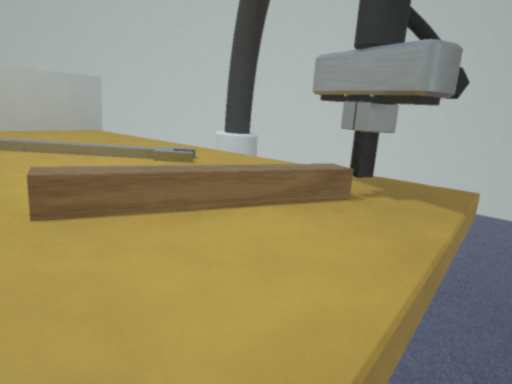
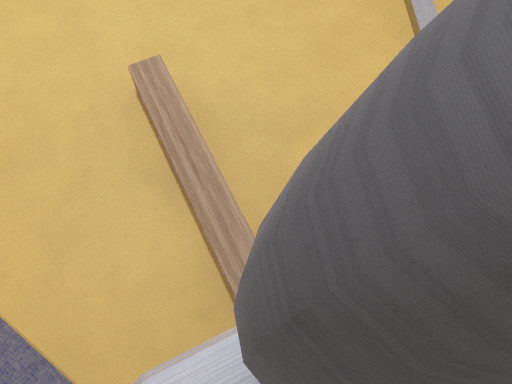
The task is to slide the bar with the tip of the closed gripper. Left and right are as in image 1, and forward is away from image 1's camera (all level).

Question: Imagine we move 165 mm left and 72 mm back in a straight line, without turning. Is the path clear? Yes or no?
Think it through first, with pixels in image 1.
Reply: Path of the gripper's tip: [360, 176] to [172, 179]
Height above the table: 19 mm to 19 mm
After 10 mm, a finger hits the bar at [342, 166].
Answer: No
